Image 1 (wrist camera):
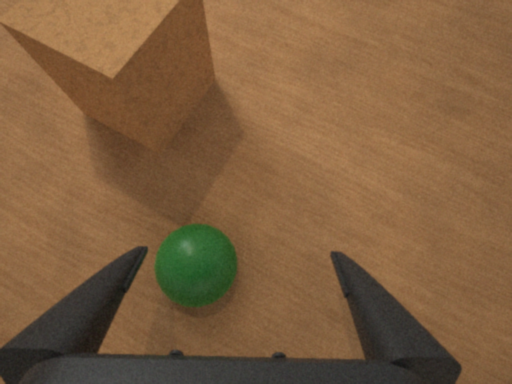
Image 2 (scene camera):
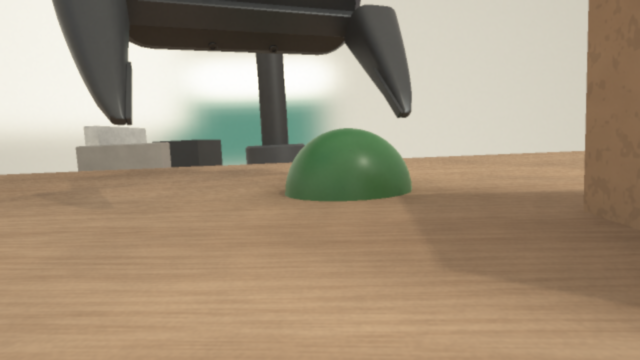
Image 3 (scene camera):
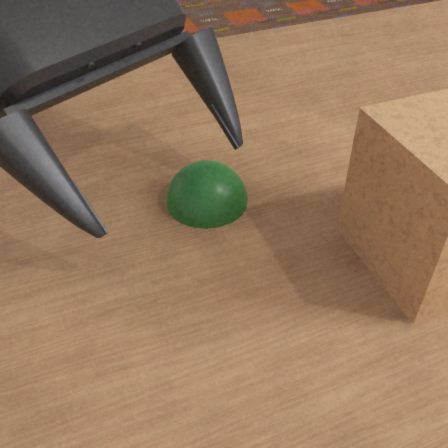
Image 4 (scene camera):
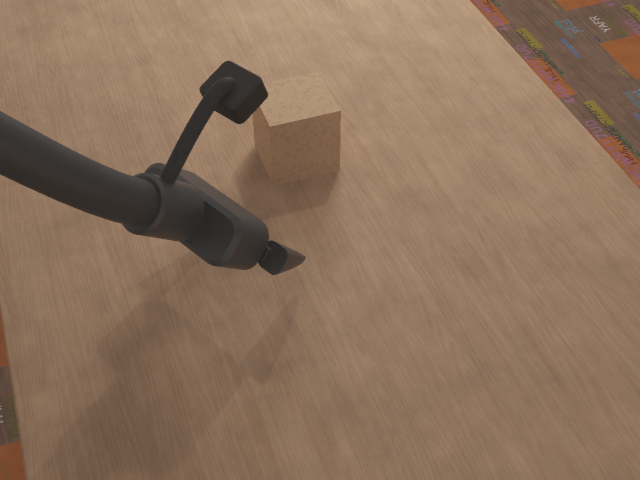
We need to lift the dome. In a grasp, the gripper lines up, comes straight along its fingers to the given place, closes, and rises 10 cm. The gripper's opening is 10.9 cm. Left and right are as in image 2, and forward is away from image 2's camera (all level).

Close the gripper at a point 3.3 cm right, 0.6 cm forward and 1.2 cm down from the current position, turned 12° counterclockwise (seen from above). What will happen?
It slips out of the fingers as they lift.
